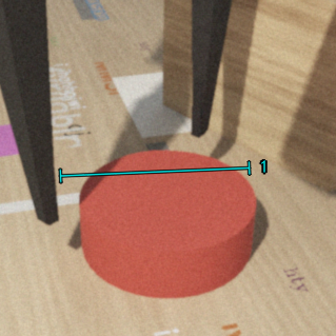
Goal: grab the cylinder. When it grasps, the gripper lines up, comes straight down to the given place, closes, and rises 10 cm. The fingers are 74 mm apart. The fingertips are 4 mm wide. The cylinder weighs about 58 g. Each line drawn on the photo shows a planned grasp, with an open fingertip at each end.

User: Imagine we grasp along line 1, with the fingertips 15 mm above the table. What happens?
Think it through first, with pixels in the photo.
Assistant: Open fingertips: [60, 175] and [249, 167]
Way in: clear.
The fingers overlap it by 5 mm from their tips.
They meet a corner or a slope.
That's too steep for friction to hold.
Answer: It slips out as the fingers close.
